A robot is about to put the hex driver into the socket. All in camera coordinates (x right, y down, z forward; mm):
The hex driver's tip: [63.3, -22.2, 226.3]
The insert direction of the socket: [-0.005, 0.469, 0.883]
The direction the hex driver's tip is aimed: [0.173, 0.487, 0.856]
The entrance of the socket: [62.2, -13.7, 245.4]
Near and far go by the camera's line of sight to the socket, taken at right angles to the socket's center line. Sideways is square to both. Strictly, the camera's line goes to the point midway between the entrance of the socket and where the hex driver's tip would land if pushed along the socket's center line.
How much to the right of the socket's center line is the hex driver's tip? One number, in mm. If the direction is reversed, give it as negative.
1.6
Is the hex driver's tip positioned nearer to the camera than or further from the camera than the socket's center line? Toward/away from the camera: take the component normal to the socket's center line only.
Nearer
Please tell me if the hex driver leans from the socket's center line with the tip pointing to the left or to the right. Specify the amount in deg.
10° right
